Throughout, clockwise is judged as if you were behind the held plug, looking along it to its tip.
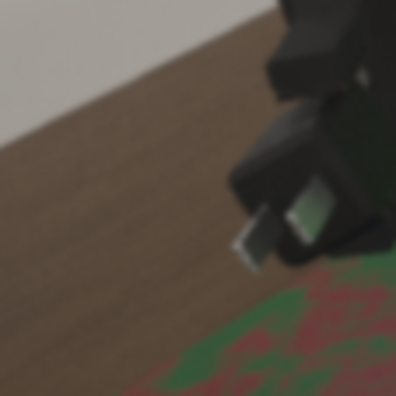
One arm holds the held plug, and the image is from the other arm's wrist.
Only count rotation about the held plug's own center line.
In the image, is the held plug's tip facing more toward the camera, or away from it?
Toward
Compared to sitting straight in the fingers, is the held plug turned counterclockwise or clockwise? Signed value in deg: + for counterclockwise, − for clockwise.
-19
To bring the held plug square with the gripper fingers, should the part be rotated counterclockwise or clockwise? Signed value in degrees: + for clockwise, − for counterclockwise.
-19
